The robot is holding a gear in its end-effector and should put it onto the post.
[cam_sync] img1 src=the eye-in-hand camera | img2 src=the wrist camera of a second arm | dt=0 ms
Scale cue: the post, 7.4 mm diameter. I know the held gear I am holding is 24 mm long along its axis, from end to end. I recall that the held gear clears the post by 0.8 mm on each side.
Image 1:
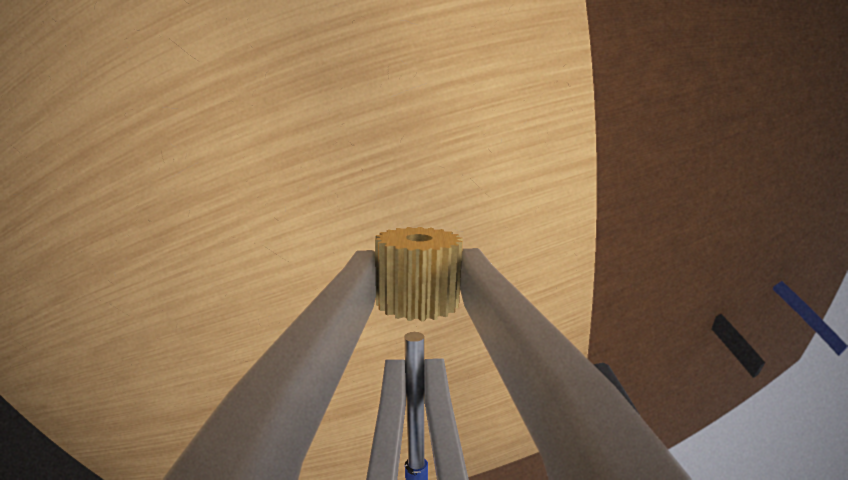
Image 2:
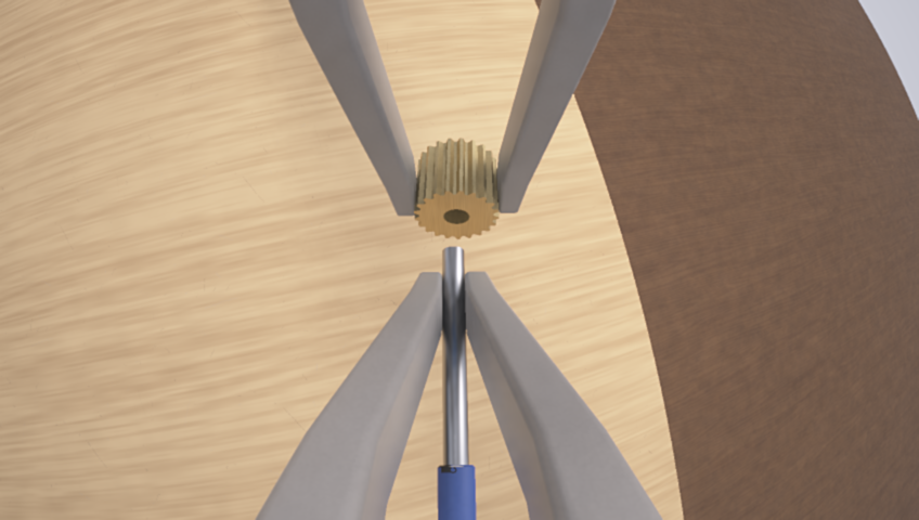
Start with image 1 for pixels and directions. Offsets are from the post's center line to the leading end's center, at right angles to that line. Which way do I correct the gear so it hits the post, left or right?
left
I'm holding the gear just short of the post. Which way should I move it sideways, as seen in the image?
Left.
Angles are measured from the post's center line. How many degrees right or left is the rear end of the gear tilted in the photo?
2° right.
